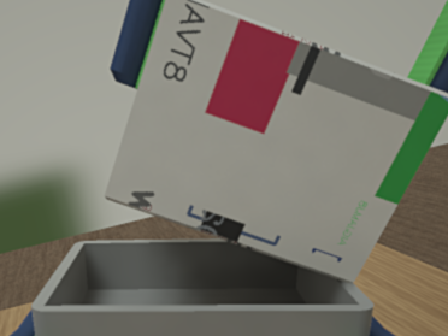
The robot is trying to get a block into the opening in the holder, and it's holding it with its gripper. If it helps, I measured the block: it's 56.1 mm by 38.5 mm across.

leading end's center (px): (220, 219)
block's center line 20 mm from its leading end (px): (253, 140)
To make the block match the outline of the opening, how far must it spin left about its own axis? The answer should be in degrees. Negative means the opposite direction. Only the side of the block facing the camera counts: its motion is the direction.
1
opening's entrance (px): (193, 267)
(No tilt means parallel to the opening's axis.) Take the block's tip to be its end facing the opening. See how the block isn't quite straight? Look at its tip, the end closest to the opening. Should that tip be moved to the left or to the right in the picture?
Right
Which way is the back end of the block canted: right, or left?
It's canted right.
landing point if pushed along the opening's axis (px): (219, 259)
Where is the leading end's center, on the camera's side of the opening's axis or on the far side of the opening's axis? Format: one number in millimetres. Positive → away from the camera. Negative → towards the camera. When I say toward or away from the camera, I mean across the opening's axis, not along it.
6
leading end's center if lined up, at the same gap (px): (193, 225)
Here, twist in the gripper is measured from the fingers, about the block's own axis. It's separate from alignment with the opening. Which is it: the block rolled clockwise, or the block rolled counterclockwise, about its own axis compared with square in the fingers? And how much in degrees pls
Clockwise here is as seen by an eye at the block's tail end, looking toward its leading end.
5° clockwise
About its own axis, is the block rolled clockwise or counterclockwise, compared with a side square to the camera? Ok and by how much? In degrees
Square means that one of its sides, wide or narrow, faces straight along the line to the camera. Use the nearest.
11° counterclockwise
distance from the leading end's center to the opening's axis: 9 mm
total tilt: 21°
